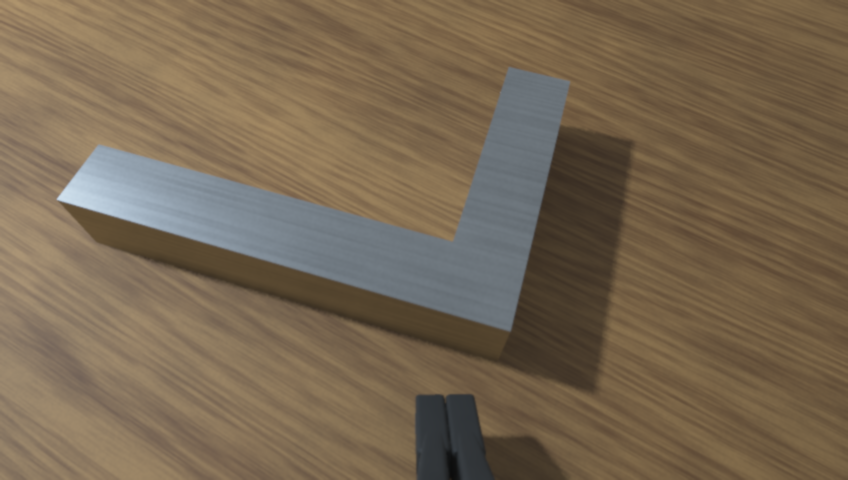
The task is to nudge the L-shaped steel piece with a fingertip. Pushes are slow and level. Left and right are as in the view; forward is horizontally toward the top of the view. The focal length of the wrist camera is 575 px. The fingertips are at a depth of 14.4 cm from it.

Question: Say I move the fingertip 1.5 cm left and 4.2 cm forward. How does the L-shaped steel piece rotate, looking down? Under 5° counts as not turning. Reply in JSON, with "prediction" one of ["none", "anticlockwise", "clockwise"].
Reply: {"prediction": "anticlockwise"}

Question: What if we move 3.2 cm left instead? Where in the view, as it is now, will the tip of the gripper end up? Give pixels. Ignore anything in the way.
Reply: (315, 410)

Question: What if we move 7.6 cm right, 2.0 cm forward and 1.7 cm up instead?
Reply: (757, 314)
